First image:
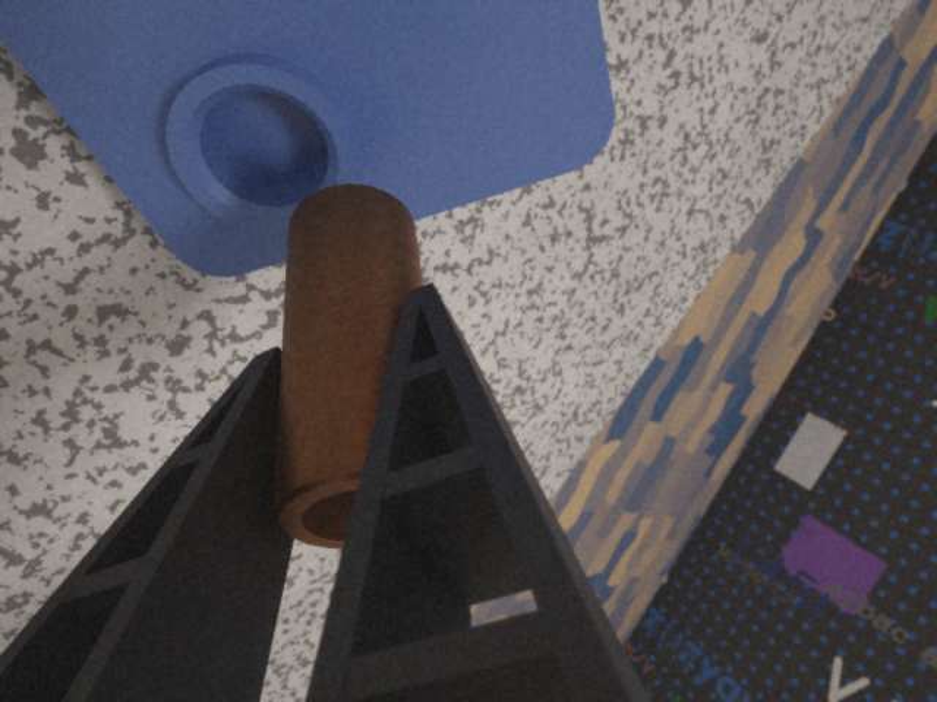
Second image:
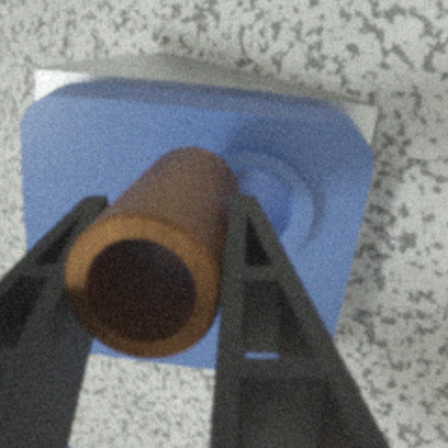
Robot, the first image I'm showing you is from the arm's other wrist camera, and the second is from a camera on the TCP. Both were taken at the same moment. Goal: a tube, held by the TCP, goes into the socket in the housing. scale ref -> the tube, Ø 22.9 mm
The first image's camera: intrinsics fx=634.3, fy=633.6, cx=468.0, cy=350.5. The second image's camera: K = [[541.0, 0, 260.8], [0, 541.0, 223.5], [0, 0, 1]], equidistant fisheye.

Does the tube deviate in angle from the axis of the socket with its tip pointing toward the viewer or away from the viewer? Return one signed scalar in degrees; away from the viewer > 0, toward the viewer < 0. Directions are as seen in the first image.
-5.7
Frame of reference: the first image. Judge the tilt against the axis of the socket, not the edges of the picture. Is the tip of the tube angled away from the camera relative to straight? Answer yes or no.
no
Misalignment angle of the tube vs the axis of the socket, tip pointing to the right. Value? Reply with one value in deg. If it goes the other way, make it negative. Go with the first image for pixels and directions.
-6.2
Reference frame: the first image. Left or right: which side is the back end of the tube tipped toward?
Right
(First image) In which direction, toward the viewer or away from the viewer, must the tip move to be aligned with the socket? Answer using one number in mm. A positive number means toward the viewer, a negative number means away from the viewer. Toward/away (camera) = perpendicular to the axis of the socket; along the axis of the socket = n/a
0.4
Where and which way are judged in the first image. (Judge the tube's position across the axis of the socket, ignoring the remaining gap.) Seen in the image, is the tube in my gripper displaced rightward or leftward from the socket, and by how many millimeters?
Rightward, 18.5 mm
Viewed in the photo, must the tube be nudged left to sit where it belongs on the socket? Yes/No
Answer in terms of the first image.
Yes
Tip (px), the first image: (353, 235)
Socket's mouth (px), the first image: (263, 157)
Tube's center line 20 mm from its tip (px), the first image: (356, 318)
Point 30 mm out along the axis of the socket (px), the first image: (234, 248)
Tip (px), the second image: (190, 194)
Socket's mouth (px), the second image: (248, 213)
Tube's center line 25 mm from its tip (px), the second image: (173, 227)
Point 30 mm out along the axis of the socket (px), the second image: (245, 270)
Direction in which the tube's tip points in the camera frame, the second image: [0.01, -0.30, 0.95]
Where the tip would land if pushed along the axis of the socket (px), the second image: (198, 168)
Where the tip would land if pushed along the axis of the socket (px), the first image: (358, 184)
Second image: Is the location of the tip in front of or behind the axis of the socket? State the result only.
In front
